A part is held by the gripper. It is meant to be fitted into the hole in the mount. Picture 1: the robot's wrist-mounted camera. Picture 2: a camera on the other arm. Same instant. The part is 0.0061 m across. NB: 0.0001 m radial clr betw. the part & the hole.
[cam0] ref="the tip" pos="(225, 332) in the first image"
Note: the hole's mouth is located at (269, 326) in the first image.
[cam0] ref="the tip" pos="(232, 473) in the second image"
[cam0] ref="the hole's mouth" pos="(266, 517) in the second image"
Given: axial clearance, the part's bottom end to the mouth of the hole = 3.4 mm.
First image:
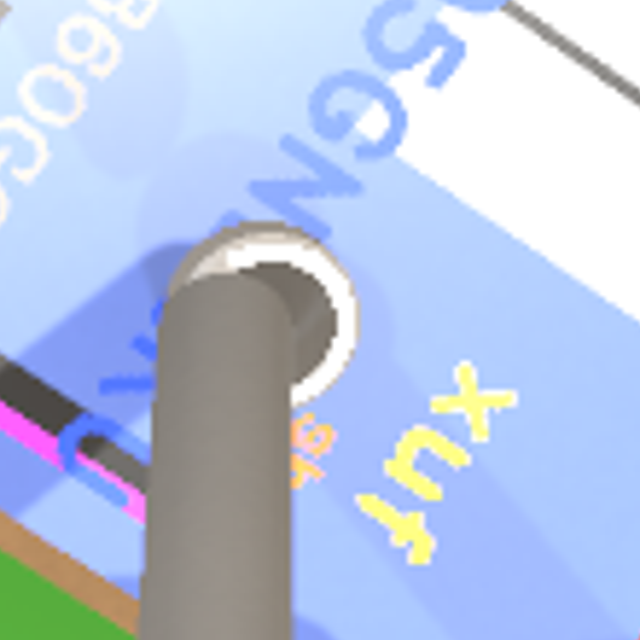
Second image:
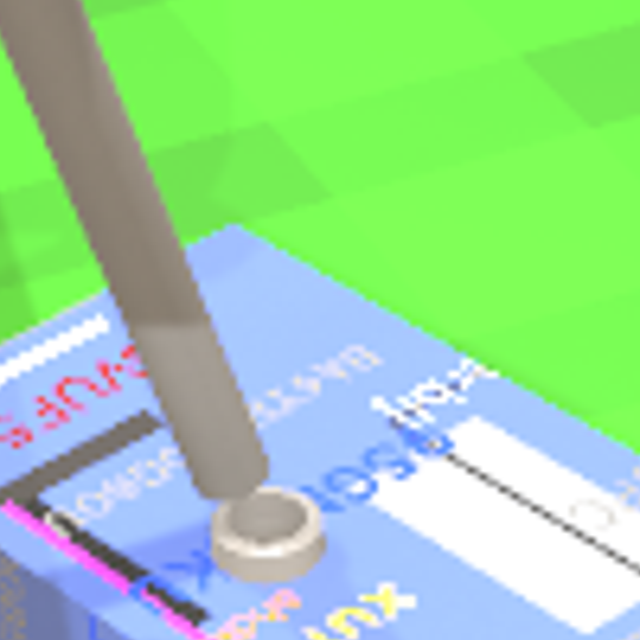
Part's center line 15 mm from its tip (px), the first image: (219, 491)
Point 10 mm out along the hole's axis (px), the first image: (312, 381)
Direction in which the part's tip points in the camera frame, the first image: [0.18, -0.48, 0.86]
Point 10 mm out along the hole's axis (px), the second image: (260, 411)
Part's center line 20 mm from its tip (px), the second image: (155, 291)
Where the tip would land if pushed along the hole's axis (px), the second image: (234, 509)
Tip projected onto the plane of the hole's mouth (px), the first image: (211, 314)
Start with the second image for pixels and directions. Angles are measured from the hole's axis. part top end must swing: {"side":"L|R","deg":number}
{"side":"R","deg":14}
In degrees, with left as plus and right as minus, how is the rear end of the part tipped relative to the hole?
+14°
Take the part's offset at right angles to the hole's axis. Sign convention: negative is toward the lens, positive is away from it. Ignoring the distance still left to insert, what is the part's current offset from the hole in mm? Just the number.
1
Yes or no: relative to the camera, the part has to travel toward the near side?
Yes
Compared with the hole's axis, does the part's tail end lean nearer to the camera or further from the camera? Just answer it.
Nearer
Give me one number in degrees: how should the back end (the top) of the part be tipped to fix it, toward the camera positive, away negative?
-10°
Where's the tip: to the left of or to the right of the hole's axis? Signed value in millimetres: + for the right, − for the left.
-2
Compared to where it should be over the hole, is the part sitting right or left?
left
